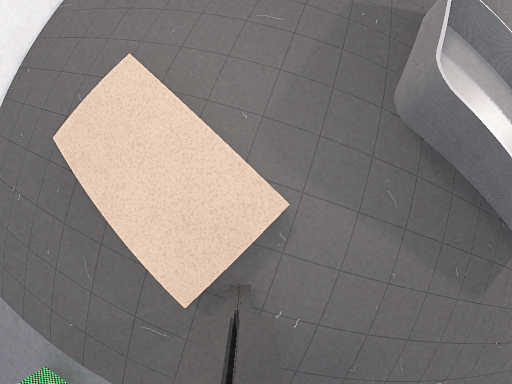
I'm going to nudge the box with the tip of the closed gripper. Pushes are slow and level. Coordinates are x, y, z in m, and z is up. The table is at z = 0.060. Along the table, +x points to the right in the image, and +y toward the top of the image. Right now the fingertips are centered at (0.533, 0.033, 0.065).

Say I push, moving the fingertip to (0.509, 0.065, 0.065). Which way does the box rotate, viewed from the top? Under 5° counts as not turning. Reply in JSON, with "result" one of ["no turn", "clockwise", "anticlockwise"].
{"result": "no turn"}
